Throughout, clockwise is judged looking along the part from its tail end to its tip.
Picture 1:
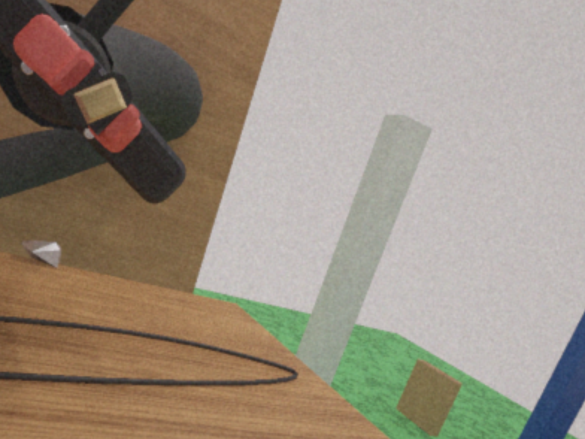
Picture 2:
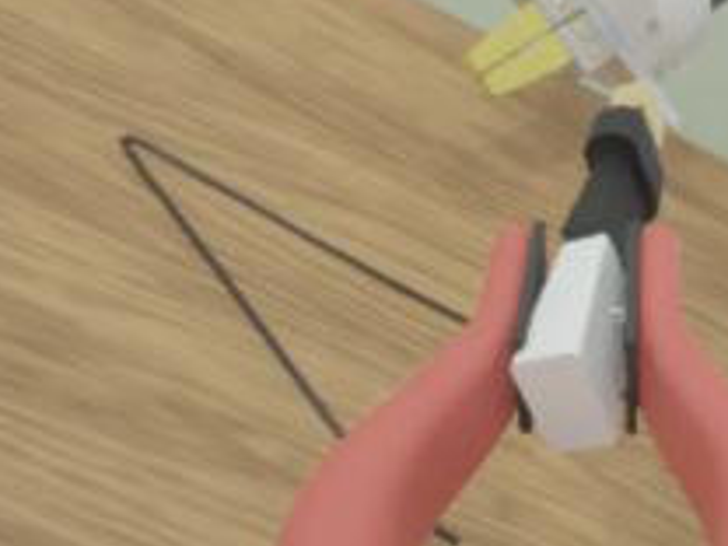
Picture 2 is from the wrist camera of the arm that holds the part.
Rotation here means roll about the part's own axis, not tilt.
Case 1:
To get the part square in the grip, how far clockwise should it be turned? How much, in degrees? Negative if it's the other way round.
20
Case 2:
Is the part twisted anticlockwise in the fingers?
Yes
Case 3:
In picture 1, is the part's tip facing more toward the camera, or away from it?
Toward
